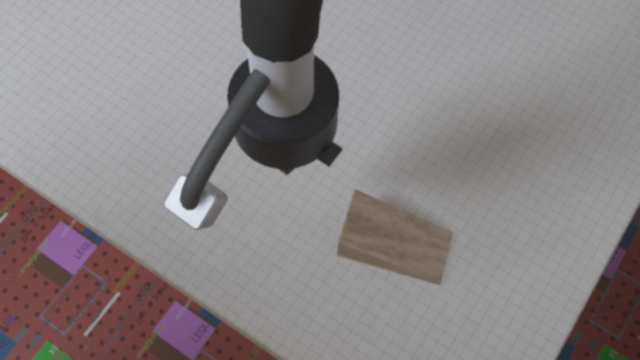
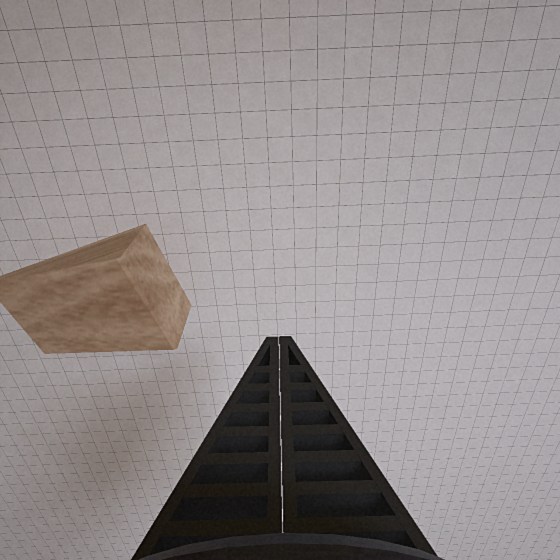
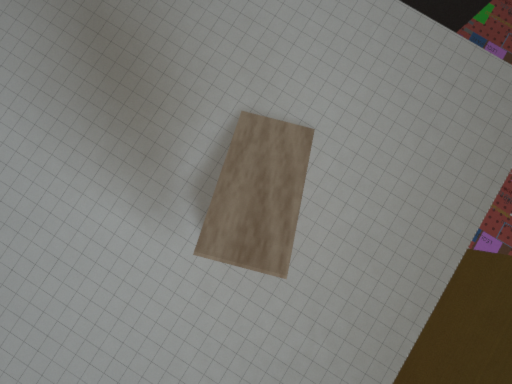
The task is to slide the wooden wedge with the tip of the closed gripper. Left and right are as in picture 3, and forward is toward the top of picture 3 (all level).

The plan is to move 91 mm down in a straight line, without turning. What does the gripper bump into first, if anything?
The table
